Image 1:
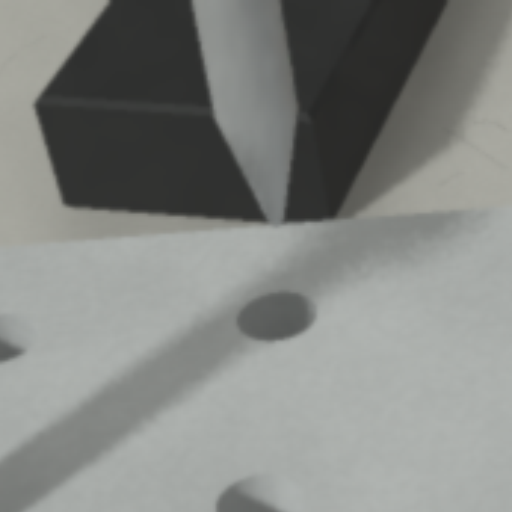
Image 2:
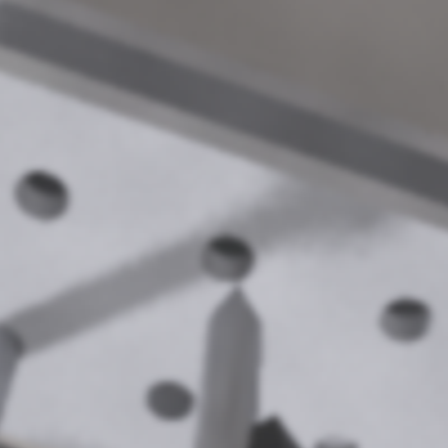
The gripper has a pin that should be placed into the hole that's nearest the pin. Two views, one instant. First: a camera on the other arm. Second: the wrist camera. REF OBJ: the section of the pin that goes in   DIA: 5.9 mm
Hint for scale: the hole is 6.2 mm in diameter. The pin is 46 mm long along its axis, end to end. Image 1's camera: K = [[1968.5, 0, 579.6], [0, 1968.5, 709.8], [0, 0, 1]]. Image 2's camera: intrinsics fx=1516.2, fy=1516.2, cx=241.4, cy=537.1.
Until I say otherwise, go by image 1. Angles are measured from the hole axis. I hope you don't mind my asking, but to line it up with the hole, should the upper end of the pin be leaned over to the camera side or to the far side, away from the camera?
Camera side

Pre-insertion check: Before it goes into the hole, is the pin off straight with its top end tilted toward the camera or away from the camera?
Its top end is tilted 6° away from the camera.

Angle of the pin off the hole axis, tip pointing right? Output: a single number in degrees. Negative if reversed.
-1

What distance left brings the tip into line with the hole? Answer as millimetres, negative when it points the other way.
1.4

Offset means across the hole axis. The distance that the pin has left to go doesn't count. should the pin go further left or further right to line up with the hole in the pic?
further left

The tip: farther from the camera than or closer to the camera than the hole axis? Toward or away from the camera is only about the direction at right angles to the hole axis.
Farther
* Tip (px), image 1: (276, 224)
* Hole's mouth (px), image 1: (277, 316)
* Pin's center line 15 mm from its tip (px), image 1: (240, 26)
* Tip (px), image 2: (237, 288)
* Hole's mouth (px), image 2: (228, 259)
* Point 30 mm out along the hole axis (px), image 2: (202, 429)
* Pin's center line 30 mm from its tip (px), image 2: (225, 443)
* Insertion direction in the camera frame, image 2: [0.07, -0.68, 0.73]
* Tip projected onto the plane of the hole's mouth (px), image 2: (242, 252)
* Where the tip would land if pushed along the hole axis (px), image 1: (293, 303)

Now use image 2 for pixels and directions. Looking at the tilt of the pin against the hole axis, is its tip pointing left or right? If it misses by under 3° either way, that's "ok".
ok

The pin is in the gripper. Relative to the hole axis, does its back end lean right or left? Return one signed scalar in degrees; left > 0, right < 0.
-2
